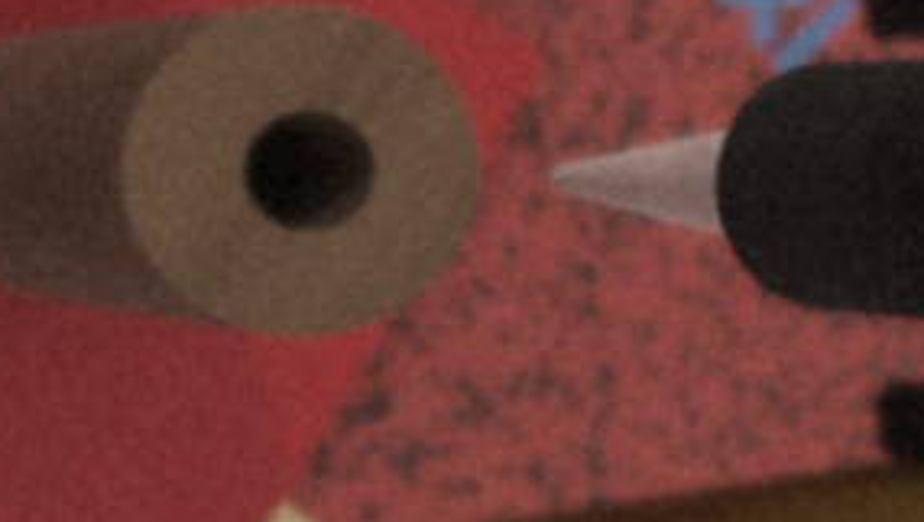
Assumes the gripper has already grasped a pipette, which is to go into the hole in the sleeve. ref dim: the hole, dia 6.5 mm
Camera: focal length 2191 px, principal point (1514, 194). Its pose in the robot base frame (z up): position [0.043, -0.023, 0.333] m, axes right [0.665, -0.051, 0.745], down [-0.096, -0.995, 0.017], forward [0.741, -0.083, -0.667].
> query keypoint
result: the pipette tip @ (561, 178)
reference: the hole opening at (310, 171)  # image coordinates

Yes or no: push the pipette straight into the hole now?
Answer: Yes. It's lined up and straight, so slide it straight in.
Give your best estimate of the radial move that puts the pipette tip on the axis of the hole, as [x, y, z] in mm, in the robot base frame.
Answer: [-0.3, 0.1, 0.0]
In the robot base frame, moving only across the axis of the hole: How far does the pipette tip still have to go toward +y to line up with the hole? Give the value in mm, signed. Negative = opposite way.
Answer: 0
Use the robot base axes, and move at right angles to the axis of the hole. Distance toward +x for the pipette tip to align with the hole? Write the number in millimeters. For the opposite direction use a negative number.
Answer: 0
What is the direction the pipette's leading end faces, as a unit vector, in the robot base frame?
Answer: [0.00, 0.00, -1.00]
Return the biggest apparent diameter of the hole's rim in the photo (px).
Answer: 131 px
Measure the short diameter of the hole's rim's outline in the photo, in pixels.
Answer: 122 px
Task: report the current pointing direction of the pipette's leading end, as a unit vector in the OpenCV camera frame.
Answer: [-0.75, -0.02, 0.67]
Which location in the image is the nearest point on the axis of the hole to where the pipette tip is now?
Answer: (556, 177)
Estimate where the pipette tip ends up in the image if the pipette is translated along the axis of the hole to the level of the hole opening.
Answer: (316, 172)
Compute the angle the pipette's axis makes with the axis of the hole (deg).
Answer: 0°
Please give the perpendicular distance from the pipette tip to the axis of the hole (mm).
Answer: 0 mm
